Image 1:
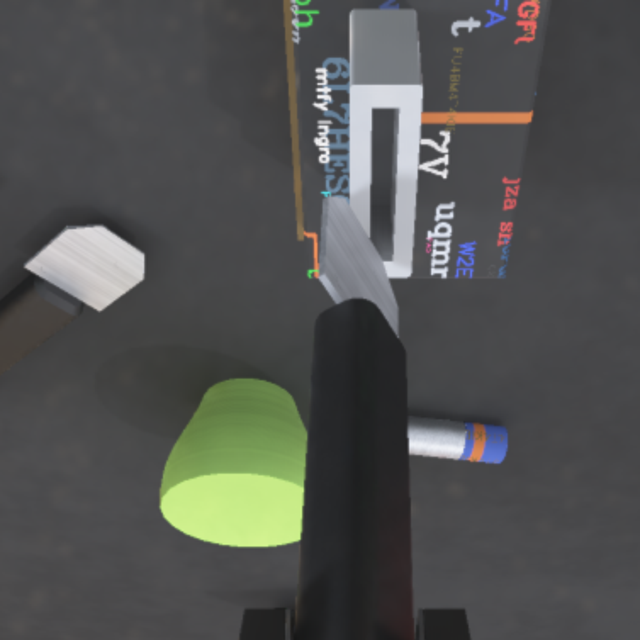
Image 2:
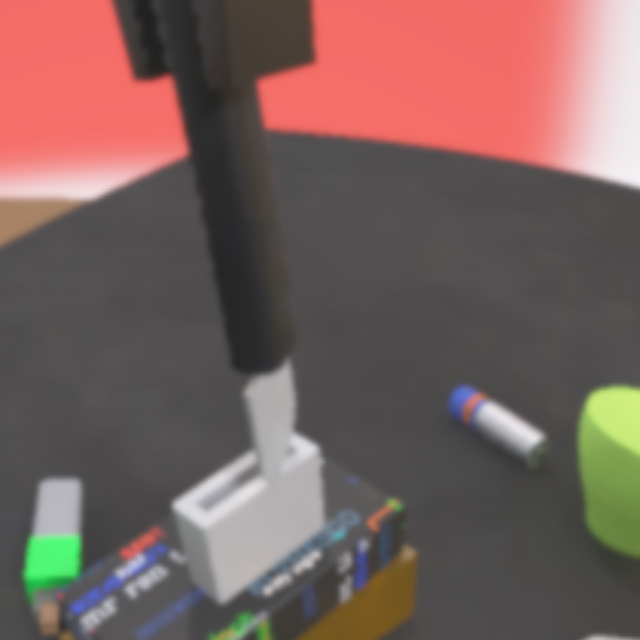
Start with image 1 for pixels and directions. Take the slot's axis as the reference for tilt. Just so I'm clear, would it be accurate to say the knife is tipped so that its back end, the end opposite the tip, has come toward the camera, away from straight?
Yes

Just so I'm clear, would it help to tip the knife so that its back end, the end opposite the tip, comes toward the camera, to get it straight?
No

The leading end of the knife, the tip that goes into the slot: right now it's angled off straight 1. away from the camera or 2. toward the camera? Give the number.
1

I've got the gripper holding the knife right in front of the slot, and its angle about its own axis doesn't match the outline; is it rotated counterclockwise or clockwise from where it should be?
It's rotated 29.8° counterclockwise from where it should be.

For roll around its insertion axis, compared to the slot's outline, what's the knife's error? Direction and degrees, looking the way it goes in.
Counterclockwise 29.8°

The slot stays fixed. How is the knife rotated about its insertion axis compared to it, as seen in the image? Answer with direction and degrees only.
counterclockwise 29.8 degrees

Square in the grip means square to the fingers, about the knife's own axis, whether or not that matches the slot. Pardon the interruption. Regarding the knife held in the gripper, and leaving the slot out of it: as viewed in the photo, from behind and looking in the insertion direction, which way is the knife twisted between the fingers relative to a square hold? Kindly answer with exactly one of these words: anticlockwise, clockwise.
anticlockwise

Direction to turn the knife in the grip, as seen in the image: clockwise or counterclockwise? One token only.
clockwise

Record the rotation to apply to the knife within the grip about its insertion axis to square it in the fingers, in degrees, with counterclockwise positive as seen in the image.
-29.8°

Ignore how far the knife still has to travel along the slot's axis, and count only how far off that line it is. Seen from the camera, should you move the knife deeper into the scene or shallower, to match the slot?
Shallower

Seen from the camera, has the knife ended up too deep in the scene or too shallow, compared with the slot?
Too deep

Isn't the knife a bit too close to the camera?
No

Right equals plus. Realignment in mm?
4 mm

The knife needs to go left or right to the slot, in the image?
Right

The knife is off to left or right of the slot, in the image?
Left
